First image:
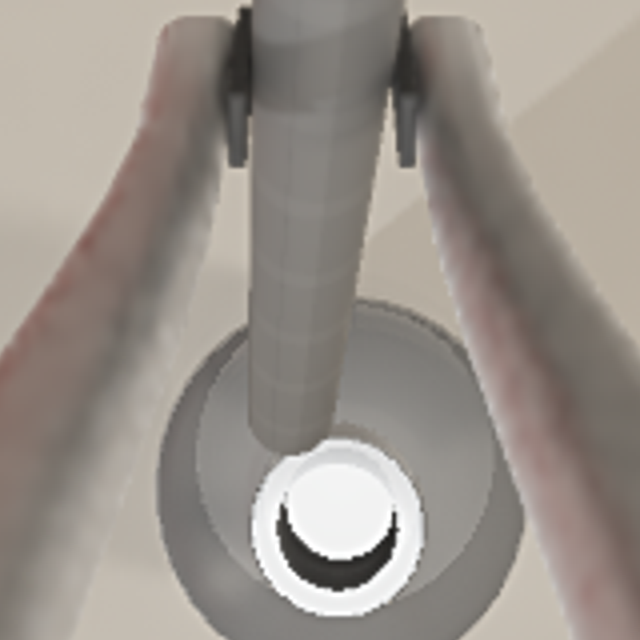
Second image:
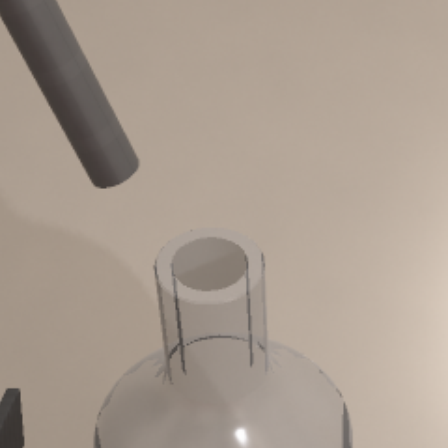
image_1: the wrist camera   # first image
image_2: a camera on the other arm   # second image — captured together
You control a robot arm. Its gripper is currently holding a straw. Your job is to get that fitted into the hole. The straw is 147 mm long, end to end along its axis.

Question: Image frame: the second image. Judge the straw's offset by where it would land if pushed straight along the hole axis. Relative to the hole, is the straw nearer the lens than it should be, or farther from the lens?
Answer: Nearer
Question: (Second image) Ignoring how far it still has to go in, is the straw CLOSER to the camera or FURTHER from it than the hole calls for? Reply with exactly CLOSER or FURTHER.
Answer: CLOSER
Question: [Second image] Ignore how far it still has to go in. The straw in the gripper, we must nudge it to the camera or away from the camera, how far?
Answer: Away from the camera, 1.3 mm.
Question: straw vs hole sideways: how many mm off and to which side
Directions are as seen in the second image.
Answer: 16.3 mm, left
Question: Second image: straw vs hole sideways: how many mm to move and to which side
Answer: 16.3 mm, right
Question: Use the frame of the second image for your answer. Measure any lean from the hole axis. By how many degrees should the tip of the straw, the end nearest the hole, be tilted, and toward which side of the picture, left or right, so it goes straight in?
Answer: 18° to the left
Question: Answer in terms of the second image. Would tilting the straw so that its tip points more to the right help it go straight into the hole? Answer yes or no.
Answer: no
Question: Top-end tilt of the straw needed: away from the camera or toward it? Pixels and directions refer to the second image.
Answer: The top end needs tilting 8° toward the camera.
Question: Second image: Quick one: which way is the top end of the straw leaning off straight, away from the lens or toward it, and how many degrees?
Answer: Away from the lens, 8°
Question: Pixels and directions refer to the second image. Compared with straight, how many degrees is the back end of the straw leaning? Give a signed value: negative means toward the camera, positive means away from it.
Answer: +8°
